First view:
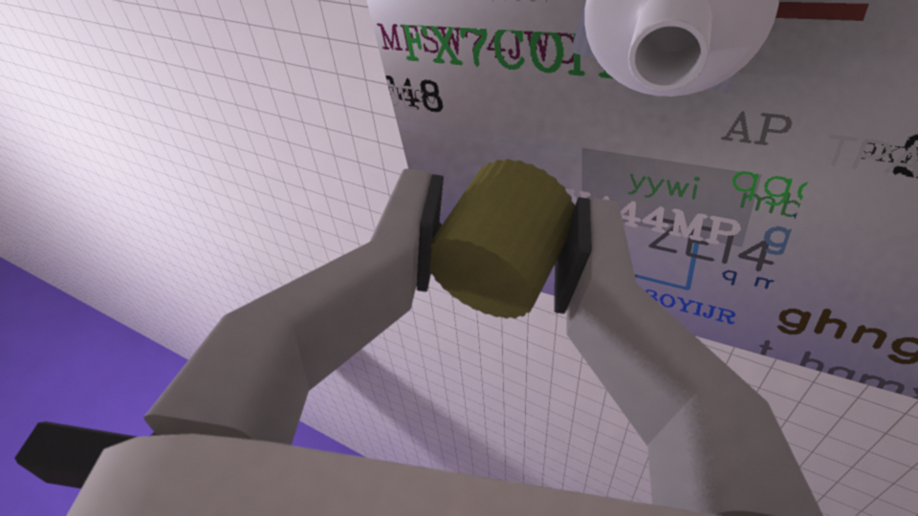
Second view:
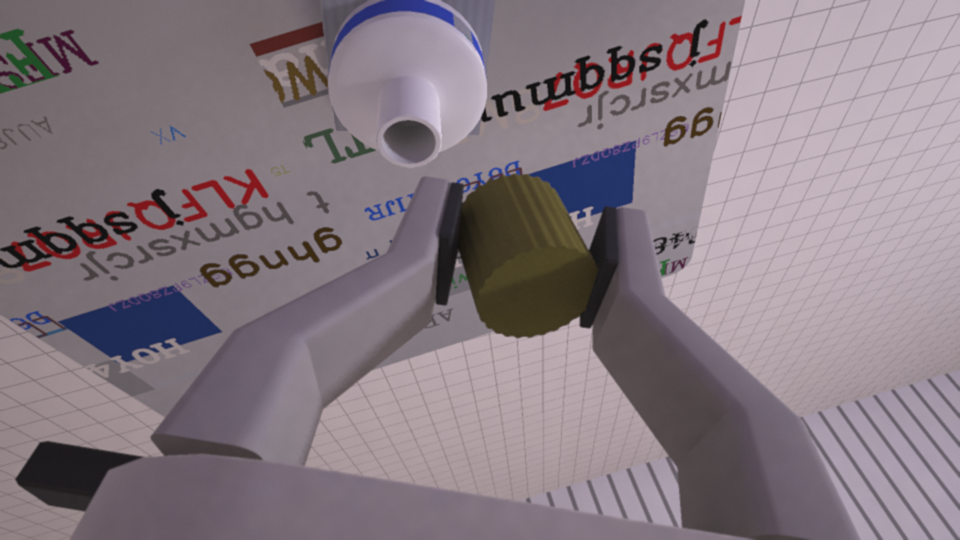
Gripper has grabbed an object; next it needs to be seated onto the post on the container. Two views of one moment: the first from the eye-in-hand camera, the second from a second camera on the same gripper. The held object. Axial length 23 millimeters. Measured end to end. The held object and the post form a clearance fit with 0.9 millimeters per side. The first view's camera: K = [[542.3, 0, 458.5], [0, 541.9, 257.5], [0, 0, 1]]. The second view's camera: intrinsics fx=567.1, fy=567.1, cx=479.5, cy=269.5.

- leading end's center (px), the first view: [523, 202]
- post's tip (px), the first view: [667, 57]
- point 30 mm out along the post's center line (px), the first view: [654, 124]
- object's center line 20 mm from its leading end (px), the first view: [483, 271]
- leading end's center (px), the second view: [508, 221]
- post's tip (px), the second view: [409, 142]
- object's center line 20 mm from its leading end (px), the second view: [535, 285]
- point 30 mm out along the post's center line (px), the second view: [409, 217]
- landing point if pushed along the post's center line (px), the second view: [487, 96]
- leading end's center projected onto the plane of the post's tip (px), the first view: [568, 91]
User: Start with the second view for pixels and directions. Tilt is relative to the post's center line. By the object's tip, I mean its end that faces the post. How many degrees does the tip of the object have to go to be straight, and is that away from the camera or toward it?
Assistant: 6°, toward the camera
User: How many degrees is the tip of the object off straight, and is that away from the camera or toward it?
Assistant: 6°, away from the camera
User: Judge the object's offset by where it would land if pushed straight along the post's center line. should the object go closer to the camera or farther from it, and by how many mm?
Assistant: farther from the camera, 13 mm
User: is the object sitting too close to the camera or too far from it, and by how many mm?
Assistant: too close to the camera, 13 mm
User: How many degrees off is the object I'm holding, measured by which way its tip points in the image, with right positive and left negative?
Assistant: -8°
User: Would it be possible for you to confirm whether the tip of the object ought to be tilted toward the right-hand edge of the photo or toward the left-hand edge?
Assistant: It ought to be tilted toward the right-hand edge.
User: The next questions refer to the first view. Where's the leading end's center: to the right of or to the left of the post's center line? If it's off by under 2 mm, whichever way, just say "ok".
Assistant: left
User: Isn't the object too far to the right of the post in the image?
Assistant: No
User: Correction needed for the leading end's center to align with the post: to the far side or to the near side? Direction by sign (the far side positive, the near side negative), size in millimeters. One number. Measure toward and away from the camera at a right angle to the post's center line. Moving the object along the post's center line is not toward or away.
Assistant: -15
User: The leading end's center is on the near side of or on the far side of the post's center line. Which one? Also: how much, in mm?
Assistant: far side, 15 mm
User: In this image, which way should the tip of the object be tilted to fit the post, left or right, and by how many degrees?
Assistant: Left, 8 degrees
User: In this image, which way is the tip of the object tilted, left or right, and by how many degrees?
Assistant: Right, 8 degrees
